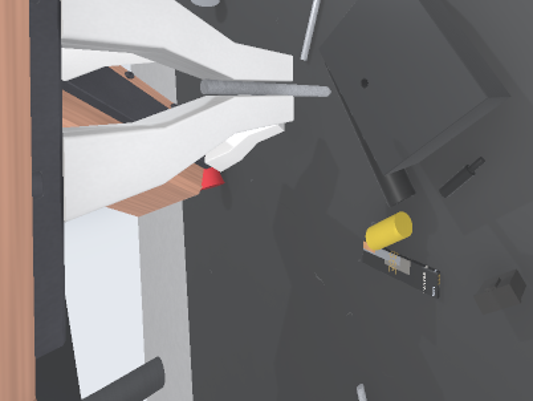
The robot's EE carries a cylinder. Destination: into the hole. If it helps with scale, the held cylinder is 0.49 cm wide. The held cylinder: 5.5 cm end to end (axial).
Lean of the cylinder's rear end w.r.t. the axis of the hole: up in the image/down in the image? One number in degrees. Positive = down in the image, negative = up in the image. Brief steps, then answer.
Tip at [330, 91]
50 mm back along its center line: [221, 87]
If it were straight, that would be at [214, 92]
The difference has a component of 5.6 px up in the image
At about 2.94 px/mm, that's 5.6 / 2.94 = 1.9 mm
Its rear end leans asin(1.9 / 50) = 2° that way, so its tip points down in the image
Answer: -2
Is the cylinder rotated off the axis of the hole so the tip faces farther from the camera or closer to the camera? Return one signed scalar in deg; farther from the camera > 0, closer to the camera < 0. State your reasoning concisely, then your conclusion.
If it were straight, the cylinder would be seen about 50° from end-on
It's seen about 45° from end-on
Its rear end leans 50 - 45 = 5° closer to the camera, so its tip points farther from the camera
Answer: 5
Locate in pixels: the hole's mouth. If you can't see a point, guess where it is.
[364, 83]
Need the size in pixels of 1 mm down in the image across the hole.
1.8
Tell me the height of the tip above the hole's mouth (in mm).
23.2 mm
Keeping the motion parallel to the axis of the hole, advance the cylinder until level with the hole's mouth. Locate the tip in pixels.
[363, 91]
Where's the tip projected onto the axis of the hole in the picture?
[330, 82]
